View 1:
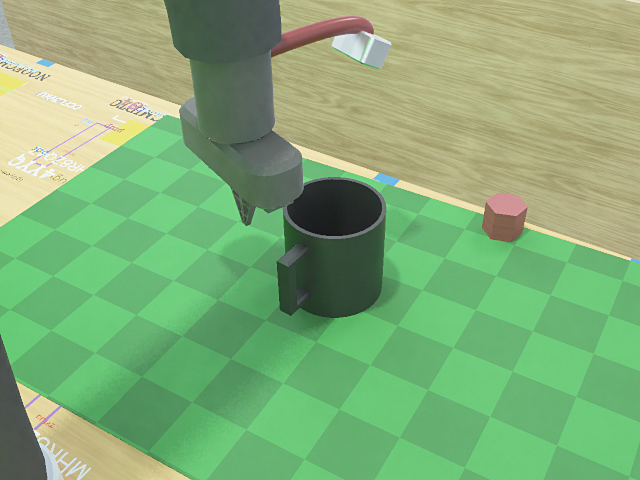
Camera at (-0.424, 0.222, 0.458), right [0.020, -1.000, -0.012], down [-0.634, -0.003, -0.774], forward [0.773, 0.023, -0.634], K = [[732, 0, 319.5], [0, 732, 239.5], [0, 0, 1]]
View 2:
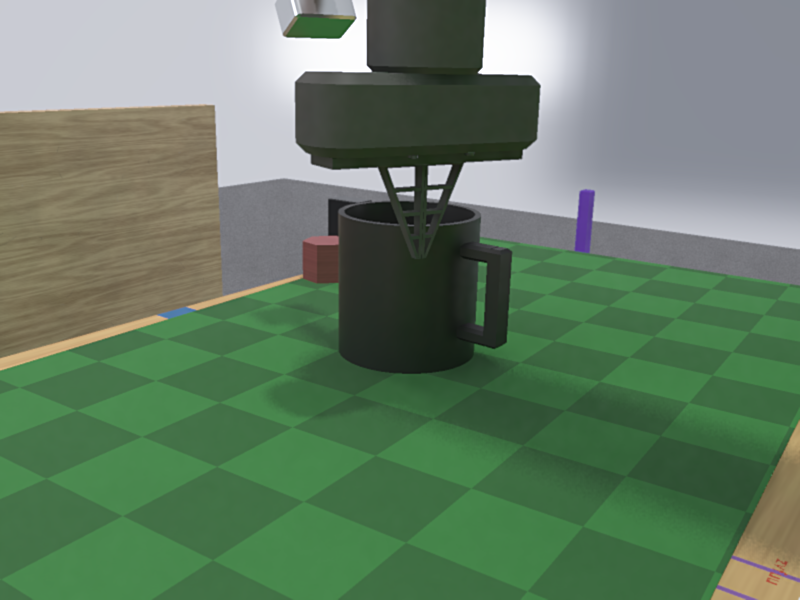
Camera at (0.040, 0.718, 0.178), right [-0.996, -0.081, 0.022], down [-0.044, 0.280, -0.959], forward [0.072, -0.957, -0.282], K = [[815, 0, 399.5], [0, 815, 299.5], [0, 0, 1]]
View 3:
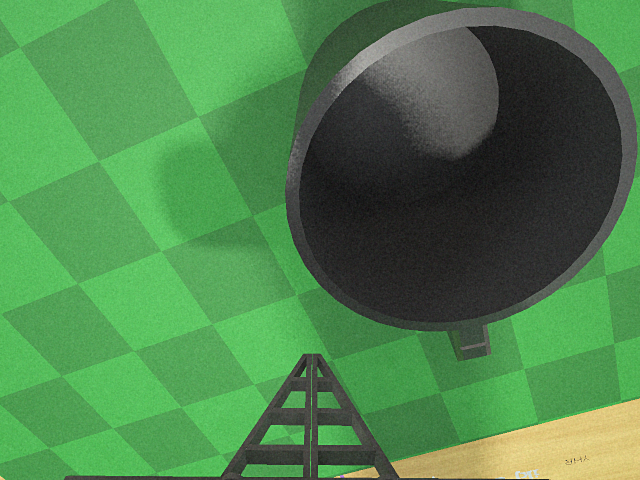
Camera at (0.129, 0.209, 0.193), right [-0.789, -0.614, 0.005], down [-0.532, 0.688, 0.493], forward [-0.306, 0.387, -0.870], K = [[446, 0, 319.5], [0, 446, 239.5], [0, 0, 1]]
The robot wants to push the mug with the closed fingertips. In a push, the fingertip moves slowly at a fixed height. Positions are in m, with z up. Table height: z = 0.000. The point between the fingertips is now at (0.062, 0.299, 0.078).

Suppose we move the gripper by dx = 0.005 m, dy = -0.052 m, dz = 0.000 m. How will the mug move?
It slides along with almost no turn.

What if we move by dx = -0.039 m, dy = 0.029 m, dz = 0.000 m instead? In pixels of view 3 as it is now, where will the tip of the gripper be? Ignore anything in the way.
(345, 445)

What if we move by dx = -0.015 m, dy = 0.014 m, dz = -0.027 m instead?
(320, 347)

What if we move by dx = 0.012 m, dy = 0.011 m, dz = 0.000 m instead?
(265, 361)

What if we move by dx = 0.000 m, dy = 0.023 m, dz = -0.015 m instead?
(277, 364)
